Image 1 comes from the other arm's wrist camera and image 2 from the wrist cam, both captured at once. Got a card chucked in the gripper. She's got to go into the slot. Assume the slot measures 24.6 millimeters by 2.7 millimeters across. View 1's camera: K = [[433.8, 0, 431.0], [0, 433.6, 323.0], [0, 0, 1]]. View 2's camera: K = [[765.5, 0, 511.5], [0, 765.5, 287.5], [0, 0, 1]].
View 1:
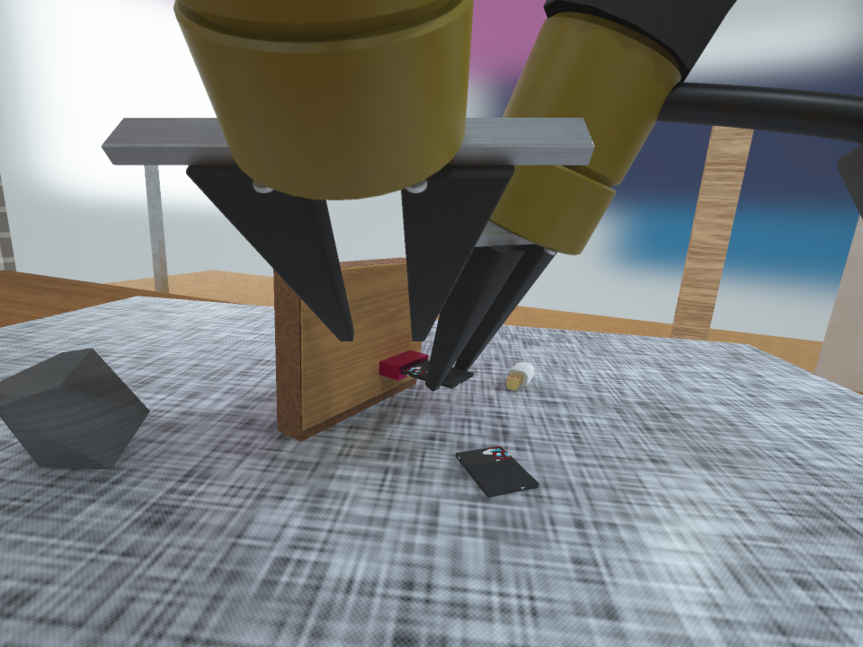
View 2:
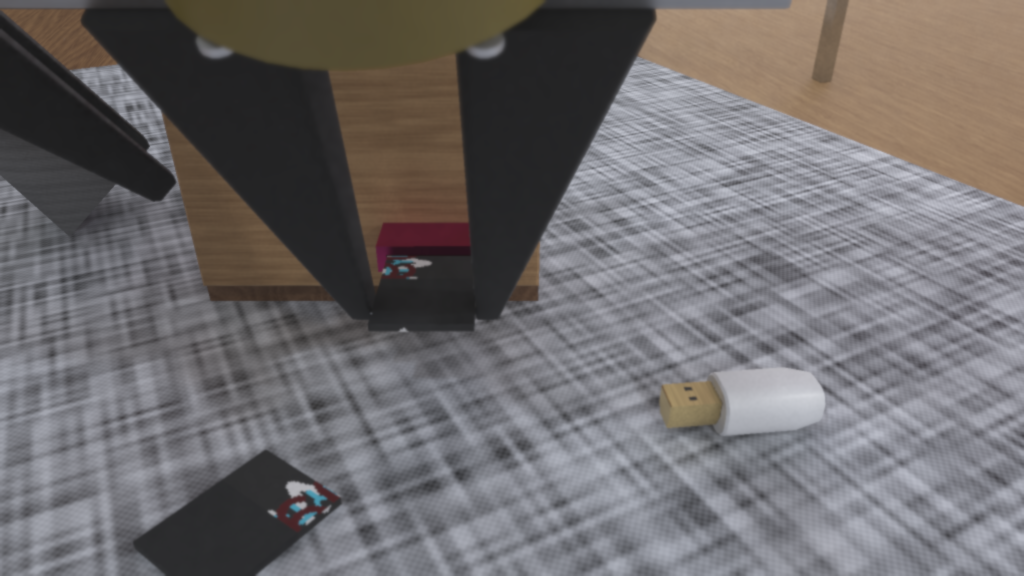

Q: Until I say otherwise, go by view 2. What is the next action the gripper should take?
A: It's lined up and straight, so slide it straight in.
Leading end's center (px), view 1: [414, 367]
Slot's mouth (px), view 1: [414, 367]
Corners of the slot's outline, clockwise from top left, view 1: [401, 370], [426, 359], [425, 364], [401, 374]
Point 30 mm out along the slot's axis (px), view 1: [459, 379]
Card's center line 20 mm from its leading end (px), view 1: [444, 375]
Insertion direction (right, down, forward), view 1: [-0.84, -0.18, 0.51]
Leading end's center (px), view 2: [433, 259]
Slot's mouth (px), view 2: [433, 259]
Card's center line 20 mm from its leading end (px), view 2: [426, 299]
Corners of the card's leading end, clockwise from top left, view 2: [387, 255], [479, 255], [479, 262], [387, 262]
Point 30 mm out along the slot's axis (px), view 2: [421, 323]
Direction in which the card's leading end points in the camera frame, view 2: [0.00, -0.52, 0.85]
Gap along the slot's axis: 0.2 mm
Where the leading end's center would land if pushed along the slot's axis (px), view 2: [433, 258]
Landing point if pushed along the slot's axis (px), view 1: [414, 366]
